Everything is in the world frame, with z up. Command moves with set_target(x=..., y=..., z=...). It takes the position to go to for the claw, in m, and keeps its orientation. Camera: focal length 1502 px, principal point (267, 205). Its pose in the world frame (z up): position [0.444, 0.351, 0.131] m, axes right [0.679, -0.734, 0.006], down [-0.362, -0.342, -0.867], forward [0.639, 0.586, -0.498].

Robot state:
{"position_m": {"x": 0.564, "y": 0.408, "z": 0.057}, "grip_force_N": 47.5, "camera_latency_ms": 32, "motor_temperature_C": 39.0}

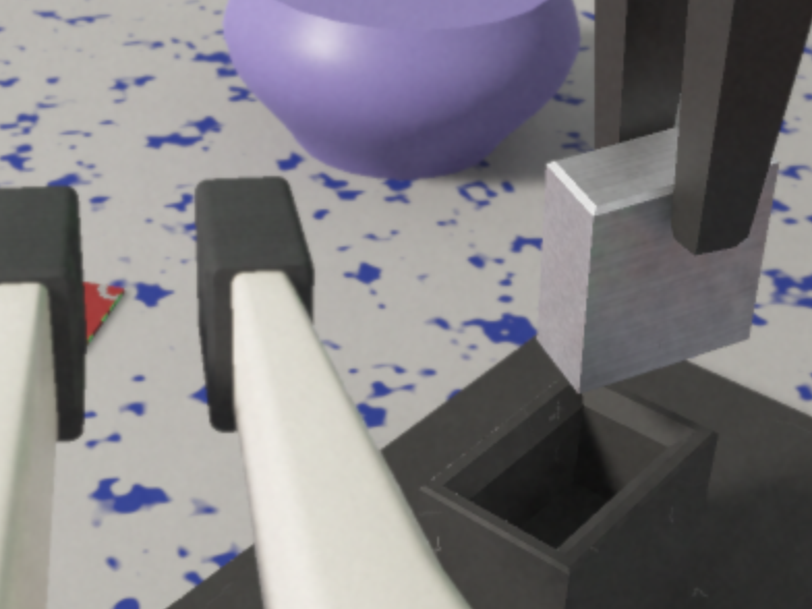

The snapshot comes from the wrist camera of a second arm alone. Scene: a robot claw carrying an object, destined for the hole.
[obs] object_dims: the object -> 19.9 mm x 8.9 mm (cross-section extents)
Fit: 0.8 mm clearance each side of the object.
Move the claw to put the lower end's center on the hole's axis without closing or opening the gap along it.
set_target(x=0.553, y=0.408, z=0.057)

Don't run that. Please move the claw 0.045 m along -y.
set_target(x=0.564, y=0.363, z=0.057)
